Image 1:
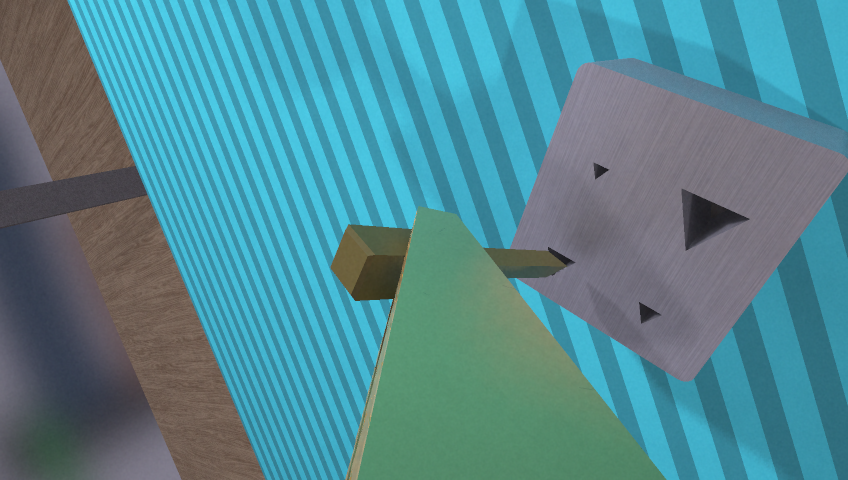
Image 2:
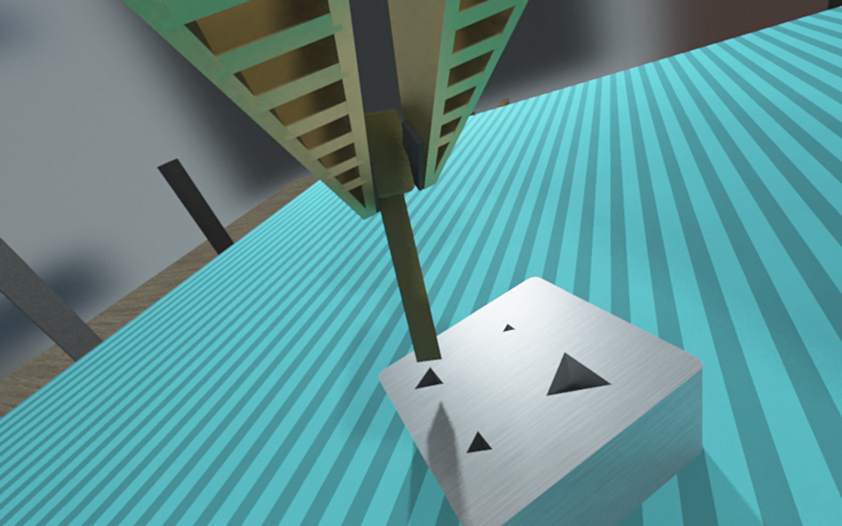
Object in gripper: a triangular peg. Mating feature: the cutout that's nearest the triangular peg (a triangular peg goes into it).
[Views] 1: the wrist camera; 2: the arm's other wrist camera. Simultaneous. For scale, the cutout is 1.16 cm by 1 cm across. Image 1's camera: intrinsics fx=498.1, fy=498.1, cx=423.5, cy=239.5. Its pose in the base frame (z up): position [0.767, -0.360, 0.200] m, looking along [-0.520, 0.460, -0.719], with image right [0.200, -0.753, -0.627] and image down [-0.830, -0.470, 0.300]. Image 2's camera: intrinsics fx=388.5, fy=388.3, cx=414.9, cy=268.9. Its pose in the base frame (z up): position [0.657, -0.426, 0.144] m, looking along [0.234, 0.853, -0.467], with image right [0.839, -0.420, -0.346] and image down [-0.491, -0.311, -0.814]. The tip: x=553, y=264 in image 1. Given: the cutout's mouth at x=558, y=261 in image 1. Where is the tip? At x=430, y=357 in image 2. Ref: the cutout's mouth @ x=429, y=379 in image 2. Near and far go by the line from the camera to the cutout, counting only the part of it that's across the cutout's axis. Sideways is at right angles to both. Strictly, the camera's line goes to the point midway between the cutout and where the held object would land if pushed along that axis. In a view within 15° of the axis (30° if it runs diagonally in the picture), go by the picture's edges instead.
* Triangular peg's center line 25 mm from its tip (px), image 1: x=509, y=264
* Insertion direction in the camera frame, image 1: [0.63, -0.30, 0.72]
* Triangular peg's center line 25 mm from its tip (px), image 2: x=415, y=291
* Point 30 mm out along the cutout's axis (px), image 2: x=400, y=319
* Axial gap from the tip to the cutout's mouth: 10 mm
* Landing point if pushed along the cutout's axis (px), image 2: x=439, y=376
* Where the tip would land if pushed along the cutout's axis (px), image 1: x=565, y=255

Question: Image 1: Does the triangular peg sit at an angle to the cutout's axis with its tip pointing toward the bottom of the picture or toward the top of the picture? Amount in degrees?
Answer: 20 degrees down

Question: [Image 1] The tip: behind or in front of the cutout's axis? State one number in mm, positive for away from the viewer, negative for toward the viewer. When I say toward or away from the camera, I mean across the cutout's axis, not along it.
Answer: -4

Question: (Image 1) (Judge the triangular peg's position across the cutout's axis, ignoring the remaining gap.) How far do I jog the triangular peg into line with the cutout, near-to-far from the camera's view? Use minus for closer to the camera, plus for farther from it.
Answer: +4 mm

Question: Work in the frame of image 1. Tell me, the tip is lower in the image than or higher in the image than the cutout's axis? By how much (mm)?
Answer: 0 mm

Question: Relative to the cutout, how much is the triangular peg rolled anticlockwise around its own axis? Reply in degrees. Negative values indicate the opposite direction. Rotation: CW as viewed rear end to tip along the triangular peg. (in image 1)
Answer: -2
